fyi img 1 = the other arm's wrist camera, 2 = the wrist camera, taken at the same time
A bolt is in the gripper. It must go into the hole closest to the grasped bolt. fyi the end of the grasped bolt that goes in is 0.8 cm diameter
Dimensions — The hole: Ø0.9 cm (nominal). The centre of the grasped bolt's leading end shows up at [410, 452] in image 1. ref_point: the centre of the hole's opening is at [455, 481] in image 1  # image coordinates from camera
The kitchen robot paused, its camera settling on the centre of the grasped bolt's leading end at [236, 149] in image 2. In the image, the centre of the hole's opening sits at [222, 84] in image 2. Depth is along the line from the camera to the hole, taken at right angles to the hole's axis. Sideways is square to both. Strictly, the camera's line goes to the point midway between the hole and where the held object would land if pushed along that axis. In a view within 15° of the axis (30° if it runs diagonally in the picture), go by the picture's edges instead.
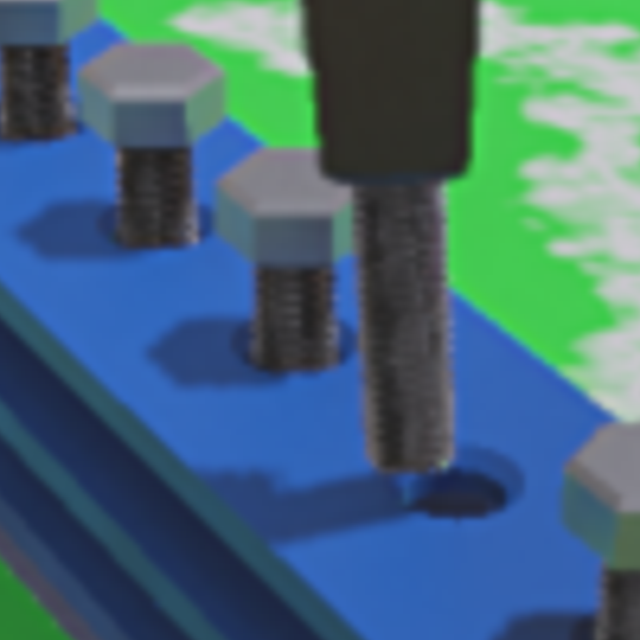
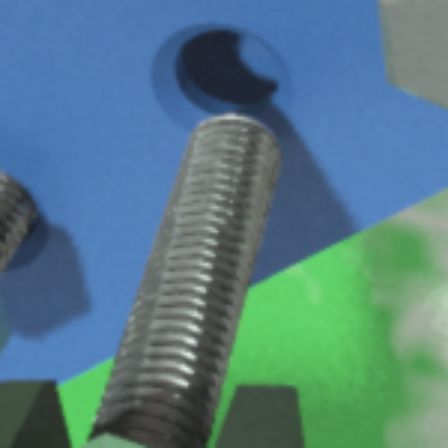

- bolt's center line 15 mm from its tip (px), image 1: [403, 303]
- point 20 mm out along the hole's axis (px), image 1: [460, 277]
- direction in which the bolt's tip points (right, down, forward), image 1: [0.04, 0.84, 0.54]
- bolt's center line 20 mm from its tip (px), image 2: [186, 315]
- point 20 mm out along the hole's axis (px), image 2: [155, 228]
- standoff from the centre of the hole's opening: 3.8 mm
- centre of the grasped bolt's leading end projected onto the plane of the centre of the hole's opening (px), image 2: [246, 124]
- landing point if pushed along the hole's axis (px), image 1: [409, 490]
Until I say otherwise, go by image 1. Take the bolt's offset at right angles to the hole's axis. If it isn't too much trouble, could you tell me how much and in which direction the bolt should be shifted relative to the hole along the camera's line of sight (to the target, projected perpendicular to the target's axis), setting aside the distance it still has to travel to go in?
1.7 mm away from the camera
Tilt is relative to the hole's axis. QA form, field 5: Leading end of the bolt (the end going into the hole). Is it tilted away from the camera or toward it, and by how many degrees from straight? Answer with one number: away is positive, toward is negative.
3°
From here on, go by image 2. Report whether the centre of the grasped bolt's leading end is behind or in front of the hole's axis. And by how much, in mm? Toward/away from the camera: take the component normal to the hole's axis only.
2.8 mm behind
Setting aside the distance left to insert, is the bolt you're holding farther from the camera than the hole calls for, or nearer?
Farther
